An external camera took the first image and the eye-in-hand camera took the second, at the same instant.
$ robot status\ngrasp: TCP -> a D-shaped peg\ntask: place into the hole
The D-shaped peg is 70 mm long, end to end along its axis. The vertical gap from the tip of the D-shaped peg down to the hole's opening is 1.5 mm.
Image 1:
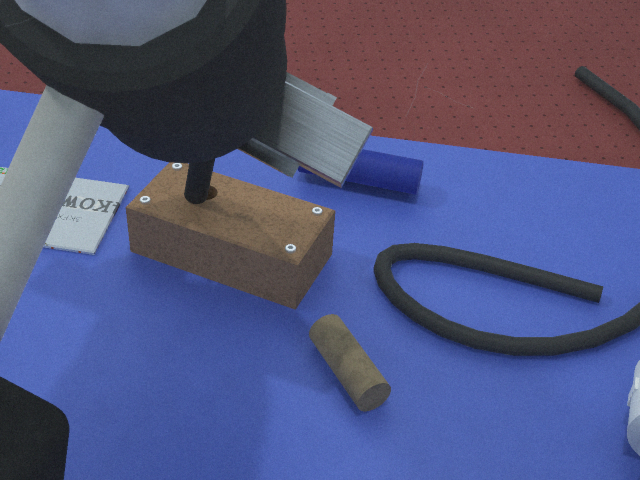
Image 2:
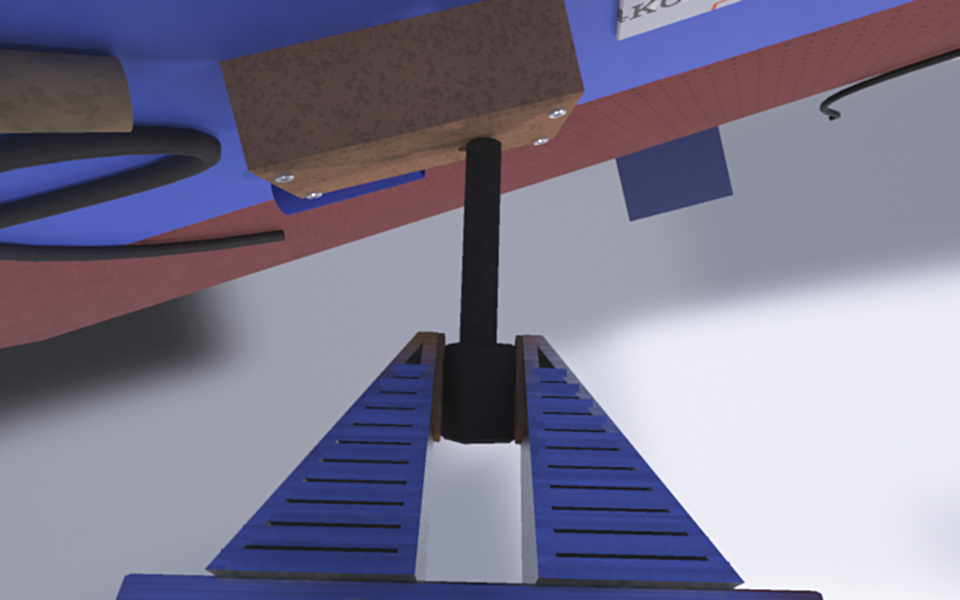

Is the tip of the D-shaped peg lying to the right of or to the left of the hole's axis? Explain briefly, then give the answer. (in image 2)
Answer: Tip at [485, 145], hole at [476, 145]
Gap along the axis ≈ 1.5 mm
Pushed straight in, it lands at [483, 138]
Its miss has a component of 8.8 px to the right
Scale that way ≈ 4.06 px/mm
Offset = 8.8 / 4.06 = 2.2 mm
So: right
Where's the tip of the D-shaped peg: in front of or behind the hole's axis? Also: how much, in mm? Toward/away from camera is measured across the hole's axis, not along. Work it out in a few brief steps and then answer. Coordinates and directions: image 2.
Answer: Image 2: tip at [485, 145], hole at [476, 145]
Image 1: tip at [195, 194], hole at [205, 192]
Let g be the gap along the axis, d the offset away from image 2's camera, and s the offset to the right in image 2
s ≈ 2.2 mm
In image 2 it looks 0.5 mm out along the axis: 0.97 g + 0.22 d = 0.5
In image 1 it looks -3.9 mm across the axis (right is positive): 0.42 d - 0.91 s = -3.9
Solving: g = 1.5 mm, d = -4.5 mm
So: 4.5 mm in front
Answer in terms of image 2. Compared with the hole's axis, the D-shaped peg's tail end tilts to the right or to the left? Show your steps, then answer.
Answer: Tip at [485, 145]
50 mm back along its center line: [478, 351]
If it were straight, that would be at [532, 344]
The difference has a component of 52.3 px to the left
At about 4.21 px/mm, that's 52.3 / 4.21 = 12.4 mm
Its tail end leans asin(12.4 / 50) = 14° that way, so its tip points to the right
So: left
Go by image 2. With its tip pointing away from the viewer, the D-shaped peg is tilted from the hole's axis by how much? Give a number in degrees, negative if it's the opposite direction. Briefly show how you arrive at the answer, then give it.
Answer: If it were straight, the D-shaped peg would be seen about 77° from end-on
It's seen about 65° from end-on
Its tail end leans 77 - 65 = 12° toward the viewer, so its tip points away from the viewer
So: 12
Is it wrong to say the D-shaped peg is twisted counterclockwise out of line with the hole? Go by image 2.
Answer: Yes
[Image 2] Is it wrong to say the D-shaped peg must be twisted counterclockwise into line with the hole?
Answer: No
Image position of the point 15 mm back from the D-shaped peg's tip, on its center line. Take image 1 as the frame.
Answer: [199, 172]
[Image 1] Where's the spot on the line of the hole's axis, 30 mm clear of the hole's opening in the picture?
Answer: [203, 129]
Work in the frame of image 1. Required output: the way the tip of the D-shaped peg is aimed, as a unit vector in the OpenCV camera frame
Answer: [-0.21, 0.51, 0.83]
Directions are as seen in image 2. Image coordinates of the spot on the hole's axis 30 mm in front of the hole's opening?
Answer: [504, 261]
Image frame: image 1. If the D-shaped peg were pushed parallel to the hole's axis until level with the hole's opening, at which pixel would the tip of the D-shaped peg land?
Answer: [195, 198]
